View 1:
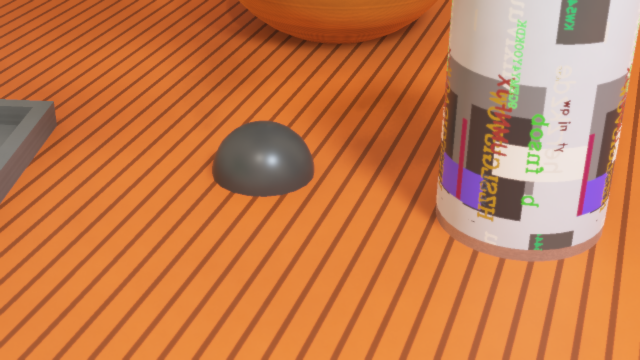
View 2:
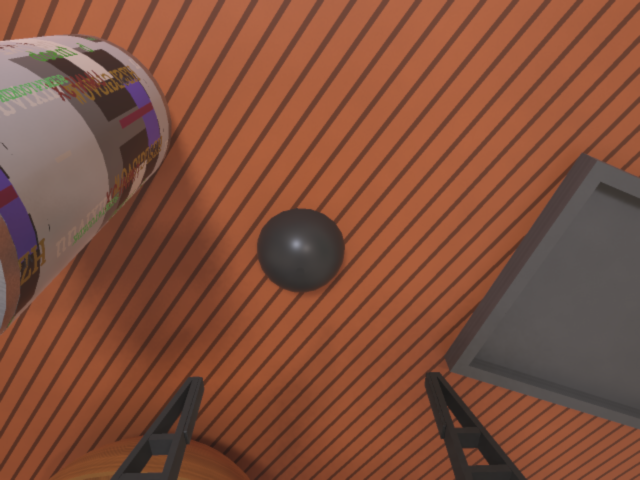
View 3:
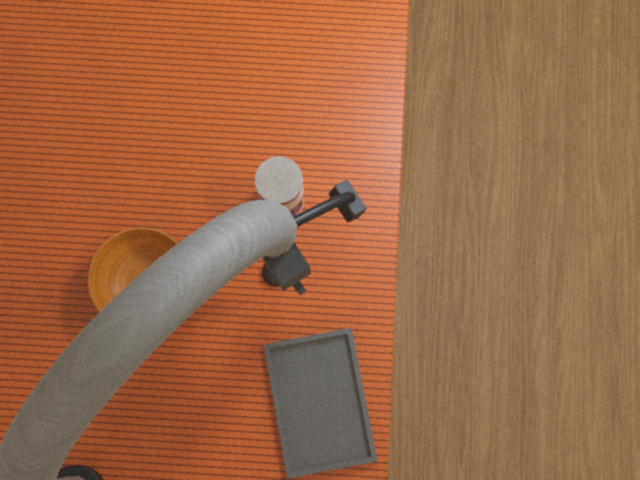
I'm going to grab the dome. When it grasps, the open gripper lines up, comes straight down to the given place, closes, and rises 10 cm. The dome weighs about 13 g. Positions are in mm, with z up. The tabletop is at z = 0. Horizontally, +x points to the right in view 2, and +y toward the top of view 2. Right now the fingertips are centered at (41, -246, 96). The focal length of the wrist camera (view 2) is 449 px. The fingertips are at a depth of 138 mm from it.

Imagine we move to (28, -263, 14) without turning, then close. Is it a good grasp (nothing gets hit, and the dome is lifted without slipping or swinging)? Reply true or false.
false
